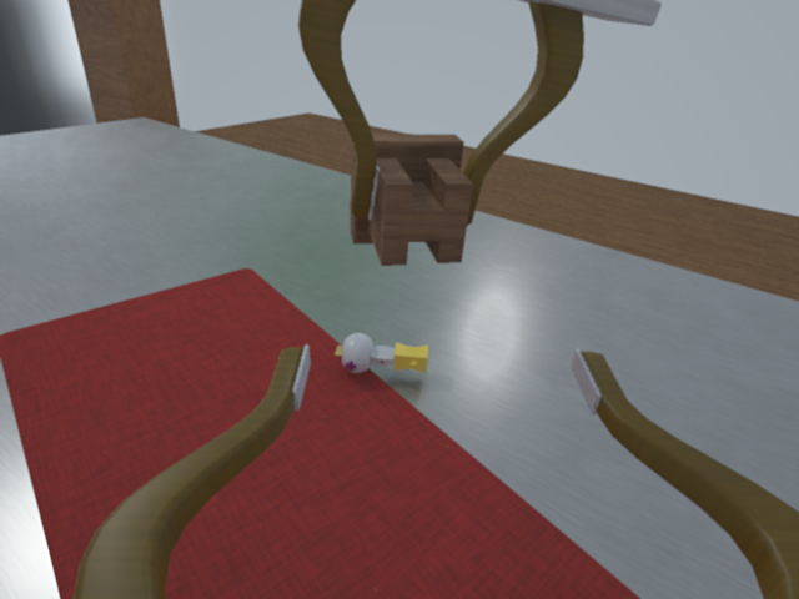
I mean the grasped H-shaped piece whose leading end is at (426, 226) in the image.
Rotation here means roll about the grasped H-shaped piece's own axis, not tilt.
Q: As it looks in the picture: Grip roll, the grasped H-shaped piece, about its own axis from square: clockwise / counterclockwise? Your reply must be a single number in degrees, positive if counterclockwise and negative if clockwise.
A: 7
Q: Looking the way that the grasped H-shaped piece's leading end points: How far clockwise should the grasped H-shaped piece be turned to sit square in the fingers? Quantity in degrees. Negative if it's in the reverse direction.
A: -7
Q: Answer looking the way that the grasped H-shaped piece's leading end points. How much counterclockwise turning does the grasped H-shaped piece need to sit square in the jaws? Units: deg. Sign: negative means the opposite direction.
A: 7
